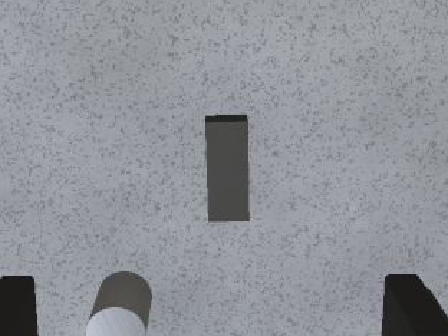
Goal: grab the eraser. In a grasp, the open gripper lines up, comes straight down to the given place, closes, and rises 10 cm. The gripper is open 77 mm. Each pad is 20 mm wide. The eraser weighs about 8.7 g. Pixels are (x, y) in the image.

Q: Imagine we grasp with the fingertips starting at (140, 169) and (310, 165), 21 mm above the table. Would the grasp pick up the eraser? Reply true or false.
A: false
